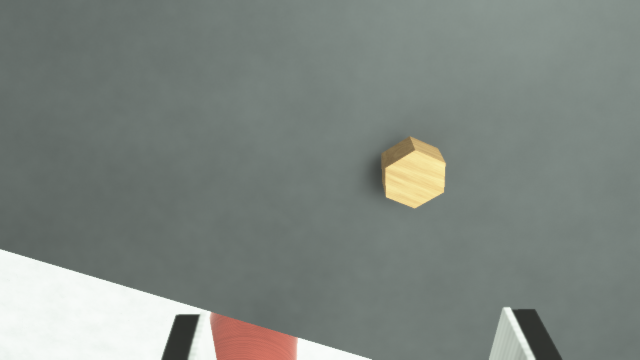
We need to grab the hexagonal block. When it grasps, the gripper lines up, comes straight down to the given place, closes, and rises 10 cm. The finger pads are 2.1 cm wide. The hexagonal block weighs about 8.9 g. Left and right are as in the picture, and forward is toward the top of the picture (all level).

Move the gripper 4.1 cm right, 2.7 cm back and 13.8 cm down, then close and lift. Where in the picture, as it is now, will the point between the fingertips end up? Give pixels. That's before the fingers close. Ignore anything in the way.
(407, 171)

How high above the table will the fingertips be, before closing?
0.8 cm

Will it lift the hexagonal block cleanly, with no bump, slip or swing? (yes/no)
yes
